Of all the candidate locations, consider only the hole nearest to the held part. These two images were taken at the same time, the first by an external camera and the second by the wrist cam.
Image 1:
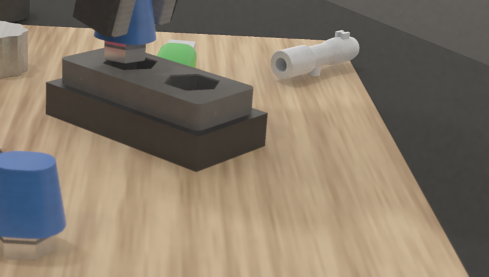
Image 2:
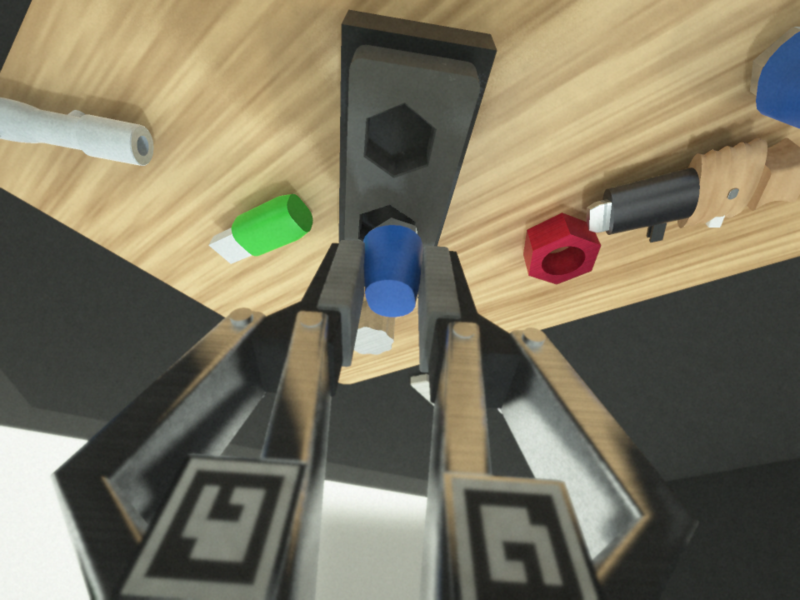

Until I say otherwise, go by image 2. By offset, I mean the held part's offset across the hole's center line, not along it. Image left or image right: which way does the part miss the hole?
Image right

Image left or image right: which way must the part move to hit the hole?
Image left

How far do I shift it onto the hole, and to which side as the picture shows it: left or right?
3.5 mm to the left

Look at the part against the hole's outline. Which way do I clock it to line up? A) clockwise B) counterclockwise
A

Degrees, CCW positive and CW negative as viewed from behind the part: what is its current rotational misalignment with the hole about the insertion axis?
16°
